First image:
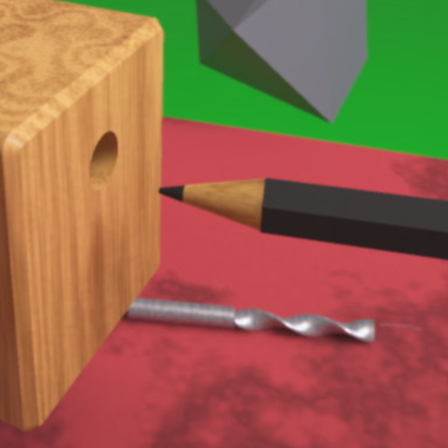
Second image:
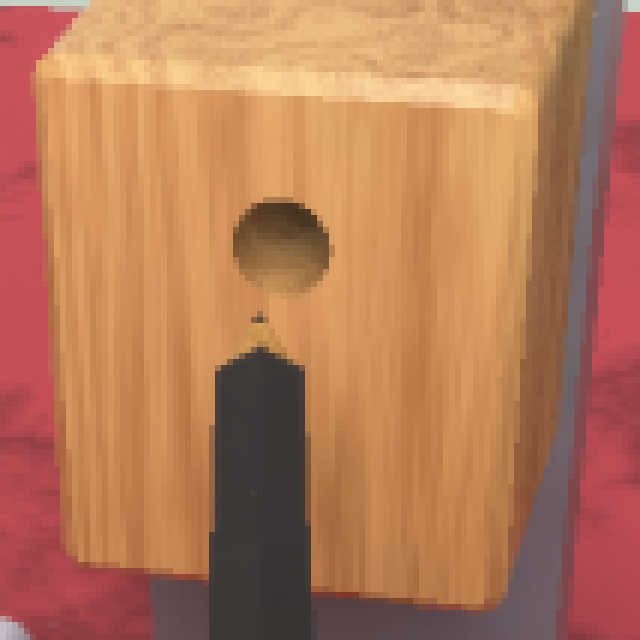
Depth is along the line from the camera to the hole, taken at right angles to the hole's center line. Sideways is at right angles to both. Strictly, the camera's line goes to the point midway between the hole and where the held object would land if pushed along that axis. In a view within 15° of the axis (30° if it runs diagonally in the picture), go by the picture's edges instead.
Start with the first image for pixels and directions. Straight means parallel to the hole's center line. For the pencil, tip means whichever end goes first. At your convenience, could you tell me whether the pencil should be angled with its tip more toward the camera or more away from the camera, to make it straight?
Away

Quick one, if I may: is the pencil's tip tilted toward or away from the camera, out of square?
Toward

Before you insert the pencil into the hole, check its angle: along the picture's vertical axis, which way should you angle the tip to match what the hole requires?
Up

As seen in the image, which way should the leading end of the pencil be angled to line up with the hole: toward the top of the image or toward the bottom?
top

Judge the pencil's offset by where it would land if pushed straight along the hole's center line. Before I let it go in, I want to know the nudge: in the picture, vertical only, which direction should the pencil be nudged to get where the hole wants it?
Up

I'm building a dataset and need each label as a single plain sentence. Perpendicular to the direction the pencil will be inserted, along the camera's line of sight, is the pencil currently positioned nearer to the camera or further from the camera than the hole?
It is positioned further from the camera.
